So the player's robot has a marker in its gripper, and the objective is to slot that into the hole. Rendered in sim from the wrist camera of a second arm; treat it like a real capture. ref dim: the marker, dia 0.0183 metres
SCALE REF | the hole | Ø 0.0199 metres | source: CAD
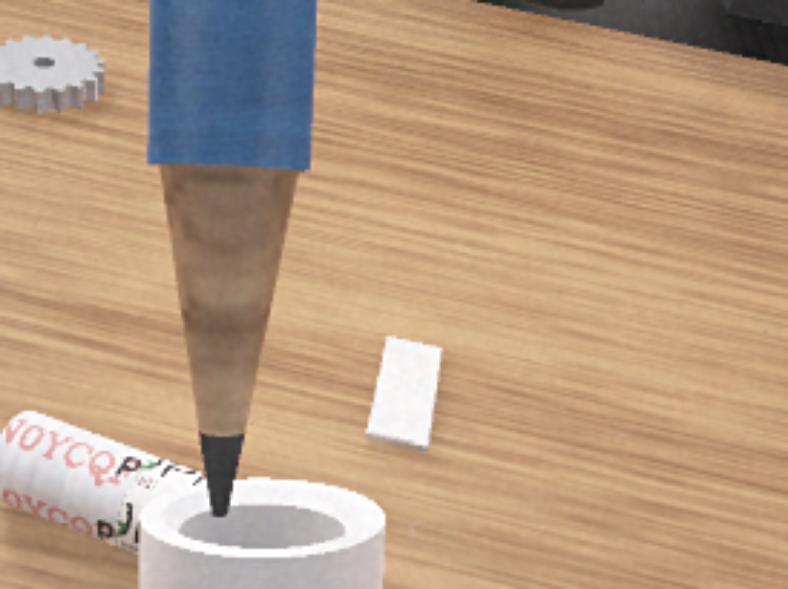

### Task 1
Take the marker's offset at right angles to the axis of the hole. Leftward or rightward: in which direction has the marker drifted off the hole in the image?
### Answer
Leftward
